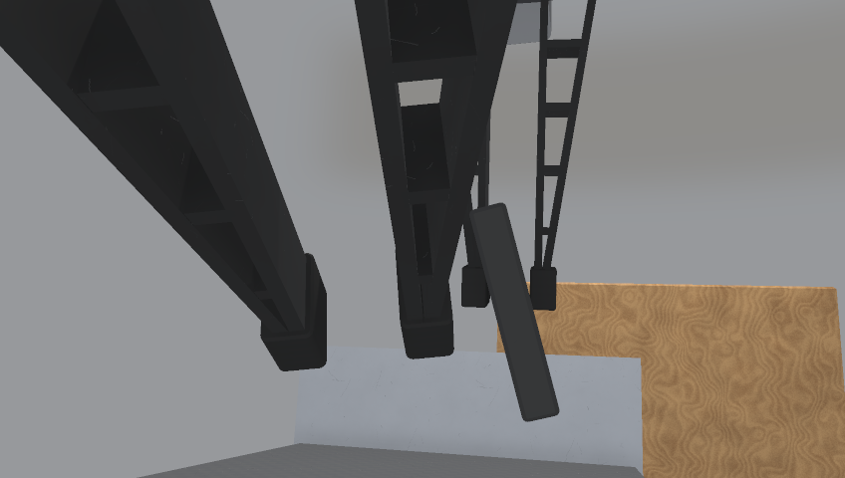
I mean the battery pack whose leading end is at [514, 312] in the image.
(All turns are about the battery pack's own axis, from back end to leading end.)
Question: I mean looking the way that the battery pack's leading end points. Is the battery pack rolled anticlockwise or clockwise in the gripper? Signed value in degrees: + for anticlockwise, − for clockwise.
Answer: -16

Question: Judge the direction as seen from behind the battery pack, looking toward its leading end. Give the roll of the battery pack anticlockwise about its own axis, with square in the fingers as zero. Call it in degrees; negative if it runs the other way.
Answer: -16

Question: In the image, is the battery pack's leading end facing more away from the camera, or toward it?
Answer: toward
